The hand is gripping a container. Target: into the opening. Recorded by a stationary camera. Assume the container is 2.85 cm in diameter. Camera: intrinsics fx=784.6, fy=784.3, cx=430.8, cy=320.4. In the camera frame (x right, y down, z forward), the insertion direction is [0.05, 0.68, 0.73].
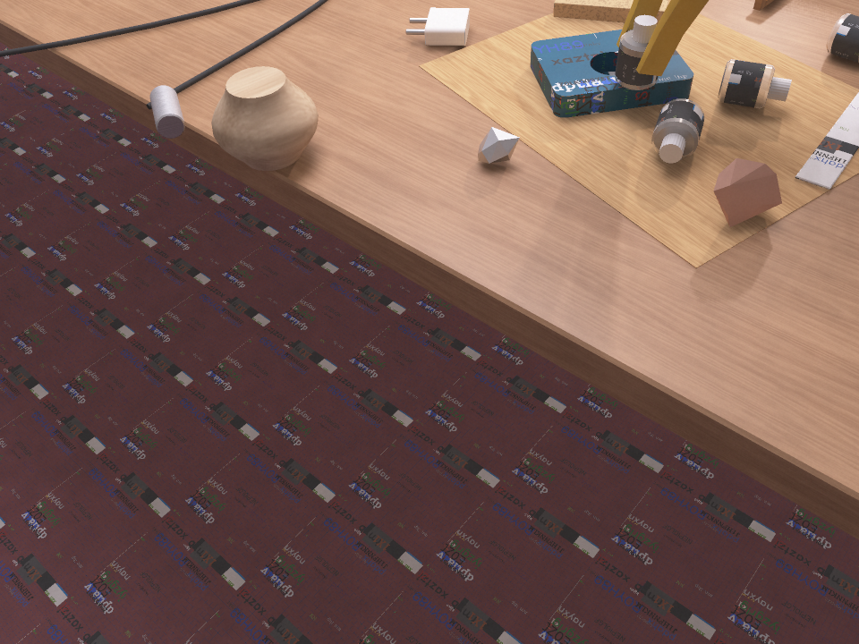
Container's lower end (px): [635, 80]
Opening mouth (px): [613, 63]
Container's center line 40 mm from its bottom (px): [645, 24]
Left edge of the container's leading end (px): [617, 78]
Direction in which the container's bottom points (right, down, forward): [0.04, 0.67, 0.75]
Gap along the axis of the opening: 3.2 mm
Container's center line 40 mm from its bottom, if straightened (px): [644, 24]
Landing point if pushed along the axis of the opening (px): [634, 84]
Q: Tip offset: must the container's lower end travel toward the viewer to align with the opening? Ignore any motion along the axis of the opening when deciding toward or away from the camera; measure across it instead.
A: No
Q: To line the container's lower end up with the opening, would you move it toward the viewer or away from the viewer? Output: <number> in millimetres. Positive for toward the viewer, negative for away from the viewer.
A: -26.0
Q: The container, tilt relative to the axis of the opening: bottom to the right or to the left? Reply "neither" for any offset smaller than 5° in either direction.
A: neither
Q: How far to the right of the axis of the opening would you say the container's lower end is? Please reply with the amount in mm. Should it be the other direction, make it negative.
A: 16.5
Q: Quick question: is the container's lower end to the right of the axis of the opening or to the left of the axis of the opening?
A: Right
